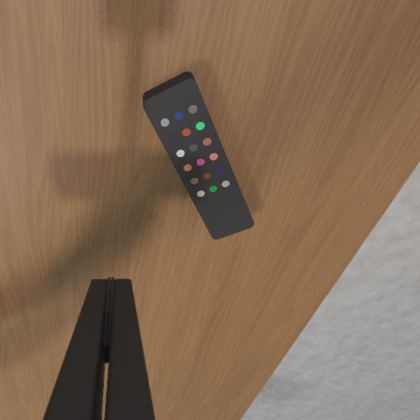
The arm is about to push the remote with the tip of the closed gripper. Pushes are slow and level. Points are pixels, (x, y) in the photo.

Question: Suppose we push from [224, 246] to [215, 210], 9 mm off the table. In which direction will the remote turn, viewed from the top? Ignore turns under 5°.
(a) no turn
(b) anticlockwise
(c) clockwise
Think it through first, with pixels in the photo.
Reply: In the photo, it goes mostly up.
The center of mass is at [203, 167].
The push's line passes through the center of mass.
Pushing up, through the center of mass, slides it with almost no turn.
Answer: a
